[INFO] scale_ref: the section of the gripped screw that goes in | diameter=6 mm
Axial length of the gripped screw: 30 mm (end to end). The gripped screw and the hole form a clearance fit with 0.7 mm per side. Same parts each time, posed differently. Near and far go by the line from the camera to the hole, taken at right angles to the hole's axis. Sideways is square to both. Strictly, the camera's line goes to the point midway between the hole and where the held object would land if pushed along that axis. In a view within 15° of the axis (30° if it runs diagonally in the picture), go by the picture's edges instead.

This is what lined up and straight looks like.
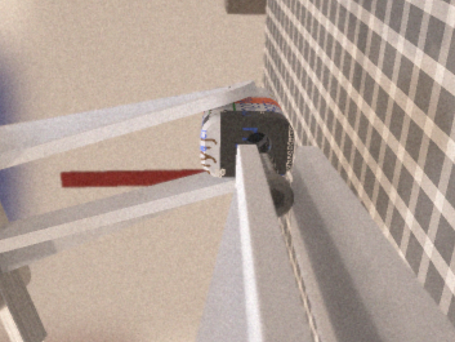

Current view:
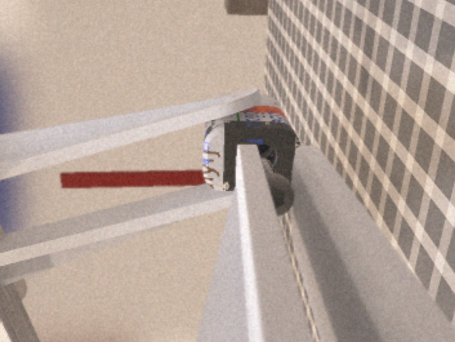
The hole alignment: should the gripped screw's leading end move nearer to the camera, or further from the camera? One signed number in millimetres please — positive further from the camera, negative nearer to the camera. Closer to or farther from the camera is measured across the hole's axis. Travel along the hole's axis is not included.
0

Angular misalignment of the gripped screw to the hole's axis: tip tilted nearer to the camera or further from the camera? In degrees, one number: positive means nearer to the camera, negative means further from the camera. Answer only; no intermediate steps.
-3

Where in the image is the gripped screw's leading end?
(262, 168)

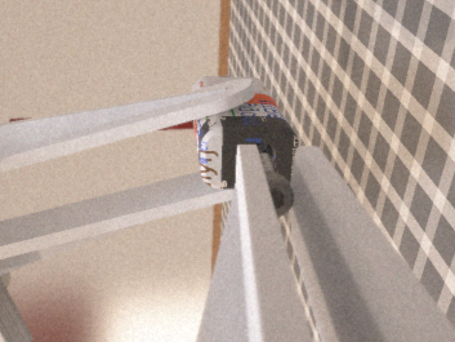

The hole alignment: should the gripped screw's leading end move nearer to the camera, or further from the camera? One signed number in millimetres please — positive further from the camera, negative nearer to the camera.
2

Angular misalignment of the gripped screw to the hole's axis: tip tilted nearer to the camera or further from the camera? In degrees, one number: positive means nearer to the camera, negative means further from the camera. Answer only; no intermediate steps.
-7

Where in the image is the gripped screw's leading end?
(263, 162)

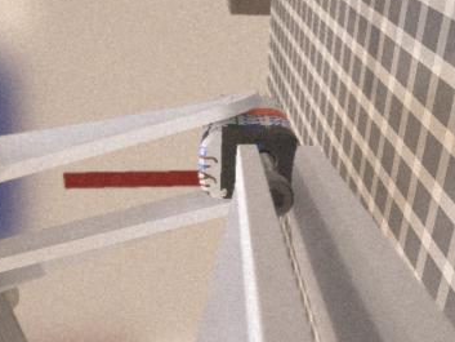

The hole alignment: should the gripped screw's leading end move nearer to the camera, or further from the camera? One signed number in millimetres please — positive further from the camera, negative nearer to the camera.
1

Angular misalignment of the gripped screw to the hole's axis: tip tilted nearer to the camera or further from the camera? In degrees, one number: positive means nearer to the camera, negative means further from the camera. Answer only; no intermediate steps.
0

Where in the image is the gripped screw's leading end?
(263, 162)

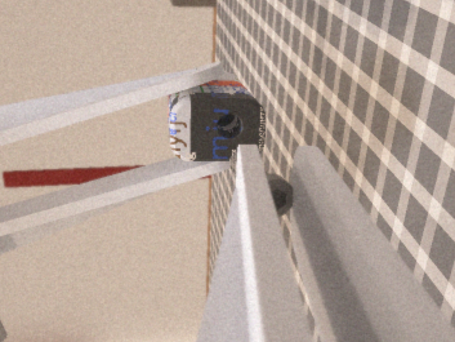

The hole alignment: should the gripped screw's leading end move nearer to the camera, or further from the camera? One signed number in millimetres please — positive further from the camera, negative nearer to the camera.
-5

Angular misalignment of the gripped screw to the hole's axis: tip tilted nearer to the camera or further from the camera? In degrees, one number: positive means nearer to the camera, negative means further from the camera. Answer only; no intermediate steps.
4

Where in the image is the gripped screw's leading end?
(239, 161)

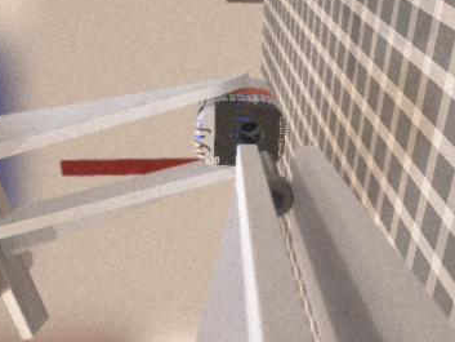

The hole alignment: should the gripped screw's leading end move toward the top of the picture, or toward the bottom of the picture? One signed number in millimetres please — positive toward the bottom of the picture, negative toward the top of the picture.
0

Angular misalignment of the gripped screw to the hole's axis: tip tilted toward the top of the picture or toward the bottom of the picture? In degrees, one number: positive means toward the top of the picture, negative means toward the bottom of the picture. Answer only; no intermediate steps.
0

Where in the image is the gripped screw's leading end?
(263, 160)

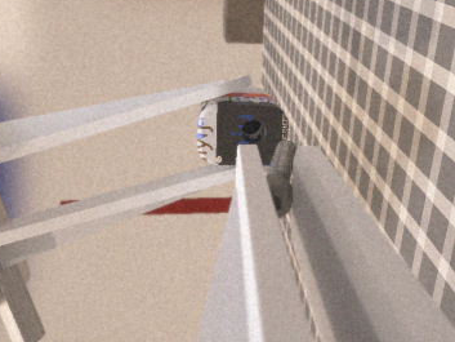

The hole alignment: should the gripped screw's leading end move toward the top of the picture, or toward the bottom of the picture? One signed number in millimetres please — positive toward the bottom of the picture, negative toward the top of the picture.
0

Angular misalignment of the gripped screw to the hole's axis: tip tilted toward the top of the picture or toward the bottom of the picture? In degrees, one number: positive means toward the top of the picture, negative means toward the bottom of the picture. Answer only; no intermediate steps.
12

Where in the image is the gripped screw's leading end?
(286, 149)

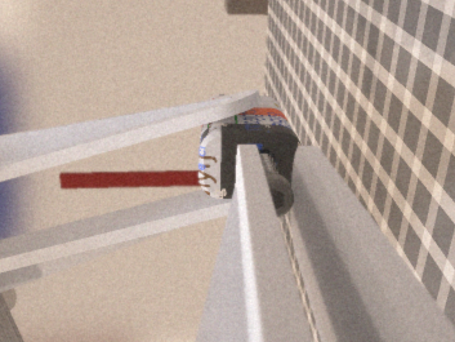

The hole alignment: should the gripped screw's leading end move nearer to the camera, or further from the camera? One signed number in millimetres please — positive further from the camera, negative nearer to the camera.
0

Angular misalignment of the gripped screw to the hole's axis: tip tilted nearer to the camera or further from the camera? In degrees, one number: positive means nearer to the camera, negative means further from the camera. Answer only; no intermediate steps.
0

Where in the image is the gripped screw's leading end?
(263, 163)
